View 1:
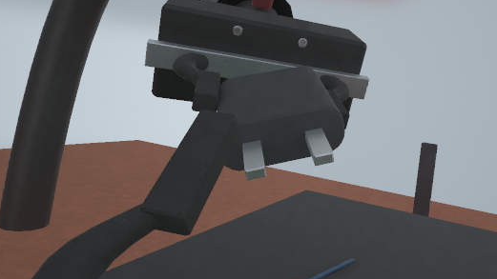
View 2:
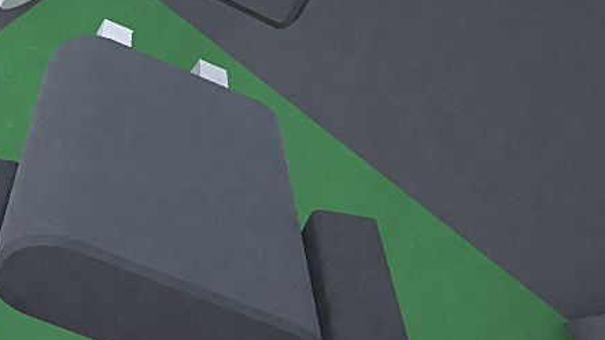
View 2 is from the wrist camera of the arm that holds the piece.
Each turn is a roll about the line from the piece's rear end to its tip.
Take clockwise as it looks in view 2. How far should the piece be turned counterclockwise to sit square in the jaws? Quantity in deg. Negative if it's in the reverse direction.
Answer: +20
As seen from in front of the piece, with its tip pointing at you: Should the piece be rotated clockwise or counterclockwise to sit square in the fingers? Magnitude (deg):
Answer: 20° clockwise
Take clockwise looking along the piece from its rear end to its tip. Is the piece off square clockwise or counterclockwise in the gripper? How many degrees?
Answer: 20° clockwise
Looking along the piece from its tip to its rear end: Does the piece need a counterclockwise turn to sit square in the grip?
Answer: no
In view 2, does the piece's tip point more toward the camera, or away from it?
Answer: away
